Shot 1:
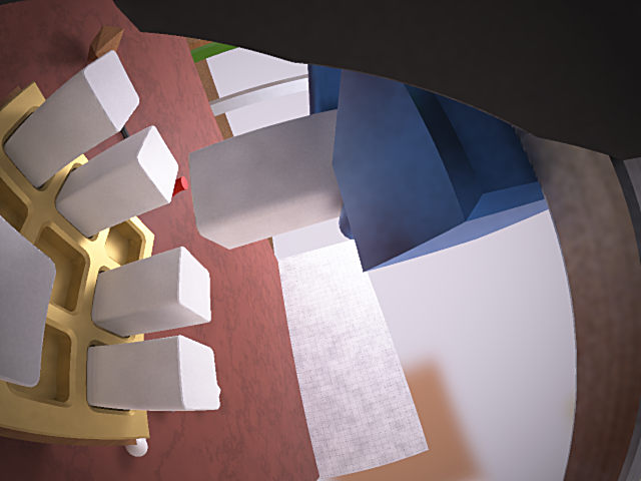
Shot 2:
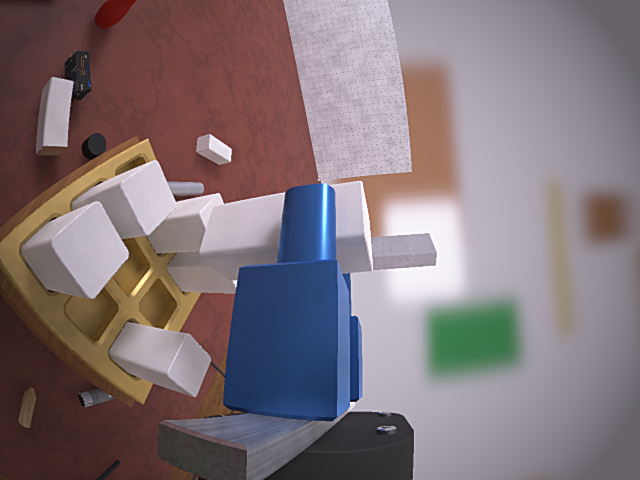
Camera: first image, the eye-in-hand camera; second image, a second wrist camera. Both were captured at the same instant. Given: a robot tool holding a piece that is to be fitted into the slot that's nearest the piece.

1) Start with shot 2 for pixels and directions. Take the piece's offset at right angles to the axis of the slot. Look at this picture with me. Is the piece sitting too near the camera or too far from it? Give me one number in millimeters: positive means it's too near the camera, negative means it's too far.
+1 mm

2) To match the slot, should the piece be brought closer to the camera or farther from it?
Farther

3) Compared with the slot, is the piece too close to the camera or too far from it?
Too close

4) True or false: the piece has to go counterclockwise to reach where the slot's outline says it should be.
False.

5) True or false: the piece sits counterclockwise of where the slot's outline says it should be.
True.

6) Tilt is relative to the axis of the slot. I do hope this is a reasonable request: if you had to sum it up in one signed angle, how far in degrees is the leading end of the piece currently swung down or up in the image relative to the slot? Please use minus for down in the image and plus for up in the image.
-2°

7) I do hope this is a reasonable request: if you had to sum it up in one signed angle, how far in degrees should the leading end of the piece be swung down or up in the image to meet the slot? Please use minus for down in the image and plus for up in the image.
+2°

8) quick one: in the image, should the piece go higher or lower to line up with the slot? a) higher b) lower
b
